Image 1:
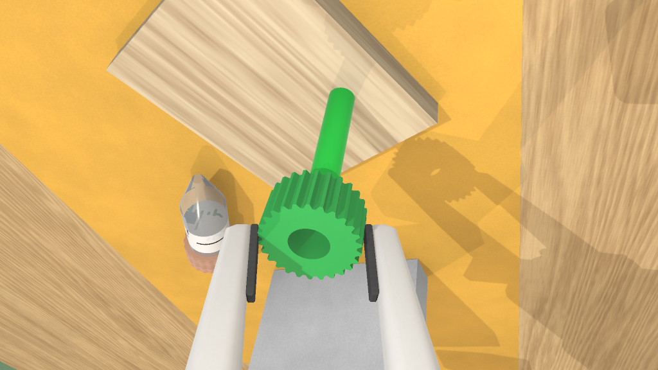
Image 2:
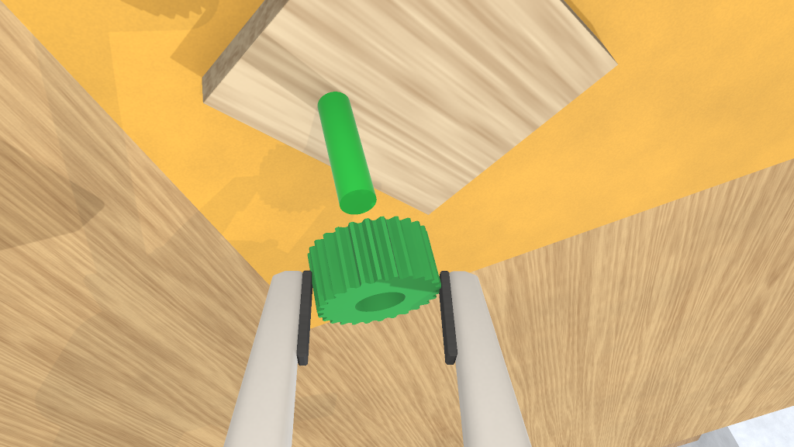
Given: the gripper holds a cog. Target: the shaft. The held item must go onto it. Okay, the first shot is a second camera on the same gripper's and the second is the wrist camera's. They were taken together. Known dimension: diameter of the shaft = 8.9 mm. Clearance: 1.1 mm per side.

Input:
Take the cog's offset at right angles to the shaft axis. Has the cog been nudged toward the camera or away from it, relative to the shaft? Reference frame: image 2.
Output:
Away from it
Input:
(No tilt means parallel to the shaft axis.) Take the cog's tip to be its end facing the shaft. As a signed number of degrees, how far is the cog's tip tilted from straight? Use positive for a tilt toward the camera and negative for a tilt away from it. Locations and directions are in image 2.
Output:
+12°
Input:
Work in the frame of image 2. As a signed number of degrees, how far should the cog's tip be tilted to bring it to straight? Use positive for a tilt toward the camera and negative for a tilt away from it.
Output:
-12°
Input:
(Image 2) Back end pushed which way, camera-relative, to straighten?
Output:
Toward the camera.
